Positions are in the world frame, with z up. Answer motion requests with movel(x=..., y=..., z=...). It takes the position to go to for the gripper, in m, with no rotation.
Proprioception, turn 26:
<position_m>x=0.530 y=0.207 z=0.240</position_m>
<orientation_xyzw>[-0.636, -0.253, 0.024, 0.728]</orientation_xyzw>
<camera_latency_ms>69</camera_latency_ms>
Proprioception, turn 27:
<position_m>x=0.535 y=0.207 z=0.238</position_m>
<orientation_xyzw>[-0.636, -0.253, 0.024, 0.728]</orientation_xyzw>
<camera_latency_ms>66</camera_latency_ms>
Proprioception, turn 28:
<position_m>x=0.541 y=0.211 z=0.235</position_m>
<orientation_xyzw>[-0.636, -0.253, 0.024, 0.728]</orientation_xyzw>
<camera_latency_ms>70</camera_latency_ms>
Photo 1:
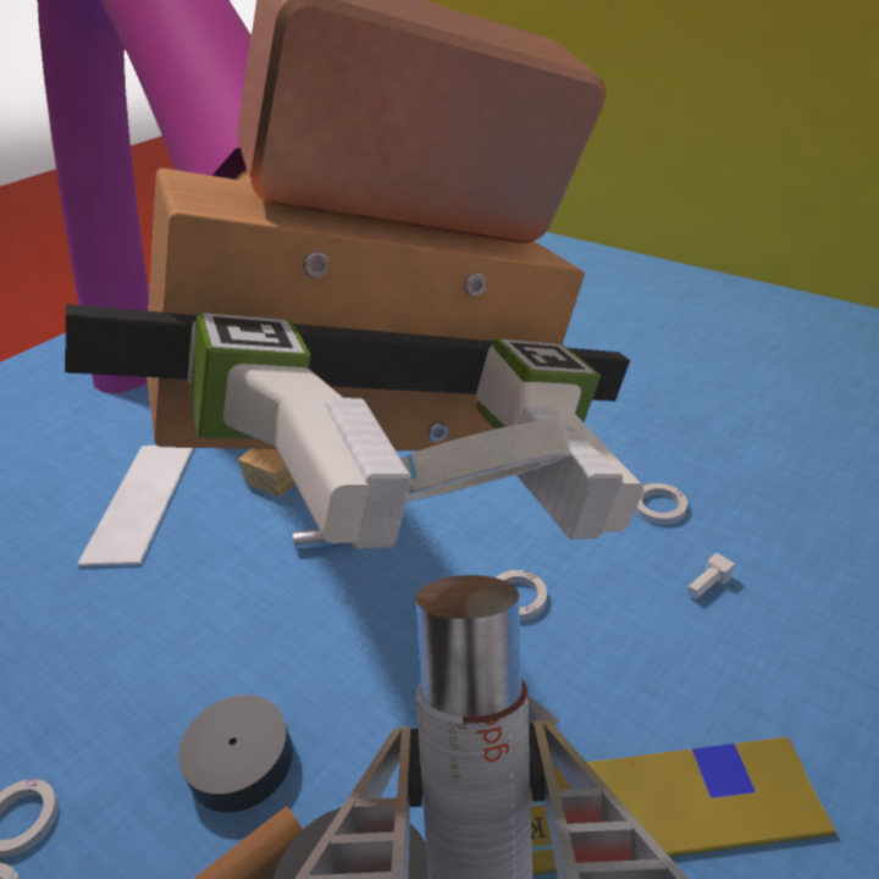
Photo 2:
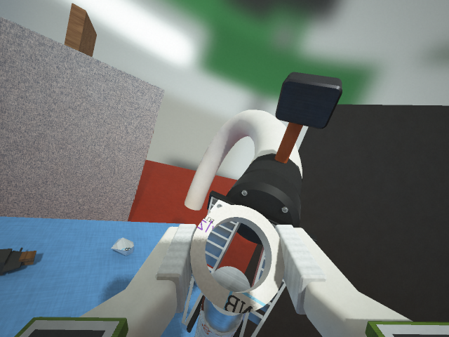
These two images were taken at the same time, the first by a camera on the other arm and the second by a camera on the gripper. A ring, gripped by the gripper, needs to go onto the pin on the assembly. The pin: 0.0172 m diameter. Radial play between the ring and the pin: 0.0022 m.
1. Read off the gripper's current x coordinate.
0.541

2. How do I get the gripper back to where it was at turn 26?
movel(x=0.530, y=0.207, z=0.240)
